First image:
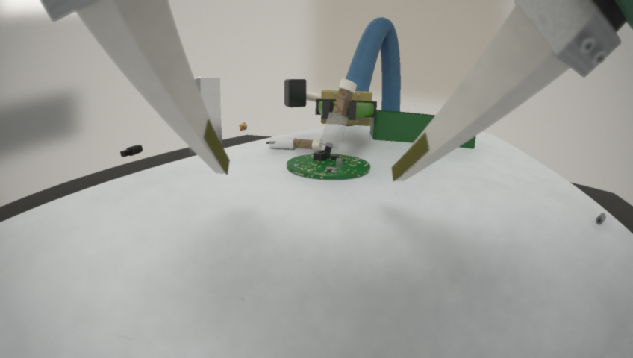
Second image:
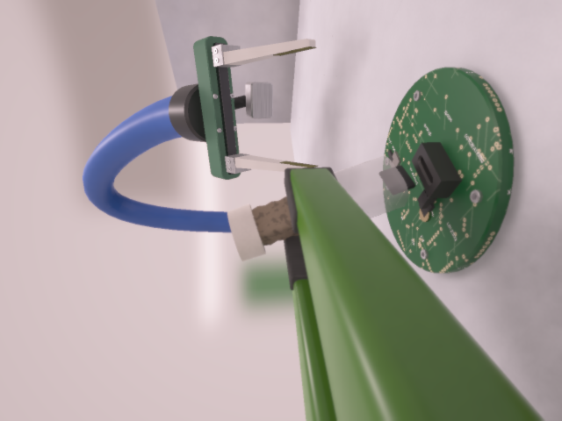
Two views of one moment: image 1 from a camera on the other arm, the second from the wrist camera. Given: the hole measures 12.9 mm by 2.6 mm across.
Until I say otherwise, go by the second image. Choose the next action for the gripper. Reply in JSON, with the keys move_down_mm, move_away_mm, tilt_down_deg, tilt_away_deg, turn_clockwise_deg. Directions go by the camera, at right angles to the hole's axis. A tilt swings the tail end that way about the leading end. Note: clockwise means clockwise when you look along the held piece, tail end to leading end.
{"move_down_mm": -2.2, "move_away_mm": -10.0, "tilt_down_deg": -17, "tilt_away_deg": 1, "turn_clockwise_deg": -3}
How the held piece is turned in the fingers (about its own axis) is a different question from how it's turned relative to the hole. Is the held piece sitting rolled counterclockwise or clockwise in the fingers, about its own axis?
clockwise
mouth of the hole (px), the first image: [322, 151]
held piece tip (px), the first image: [327, 152]
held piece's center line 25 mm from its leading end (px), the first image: [334, 128]
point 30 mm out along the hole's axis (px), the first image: [322, 123]
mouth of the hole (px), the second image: [425, 170]
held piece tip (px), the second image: [407, 175]
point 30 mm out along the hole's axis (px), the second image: [348, 171]
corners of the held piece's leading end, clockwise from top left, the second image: [401, 164], [415, 184], [414, 187], [400, 167]
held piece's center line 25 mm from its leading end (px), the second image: [352, 195]
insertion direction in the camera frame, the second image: [1.00, -0.03, 0.08]
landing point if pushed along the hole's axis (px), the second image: [411, 175]
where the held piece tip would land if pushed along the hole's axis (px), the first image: [327, 153]
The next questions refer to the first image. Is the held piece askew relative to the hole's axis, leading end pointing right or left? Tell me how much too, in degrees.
16° left
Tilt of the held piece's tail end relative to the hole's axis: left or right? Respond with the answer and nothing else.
right
